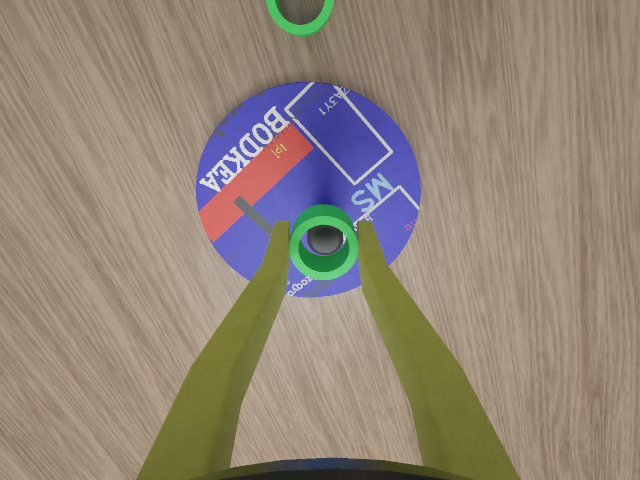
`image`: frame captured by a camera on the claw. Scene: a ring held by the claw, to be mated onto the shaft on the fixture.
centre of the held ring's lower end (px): (323, 234)
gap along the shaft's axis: 8.4 mm
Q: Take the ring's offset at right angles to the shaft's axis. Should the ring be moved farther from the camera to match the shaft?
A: Yes
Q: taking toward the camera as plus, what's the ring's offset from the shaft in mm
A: +6.8 mm
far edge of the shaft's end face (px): (325, 253)
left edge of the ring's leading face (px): (292, 235)
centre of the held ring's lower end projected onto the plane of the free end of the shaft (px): (323, 226)
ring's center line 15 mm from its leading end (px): (323, 247)
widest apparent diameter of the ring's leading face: 63 px
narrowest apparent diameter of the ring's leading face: 59 px
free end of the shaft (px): (325, 240)
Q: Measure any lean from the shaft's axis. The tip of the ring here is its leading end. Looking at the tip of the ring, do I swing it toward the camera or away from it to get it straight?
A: Toward
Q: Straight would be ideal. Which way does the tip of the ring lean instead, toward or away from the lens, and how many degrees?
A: Away from the lens, 3.7°
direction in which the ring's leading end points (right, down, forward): [0.00, -0.35, 0.94]
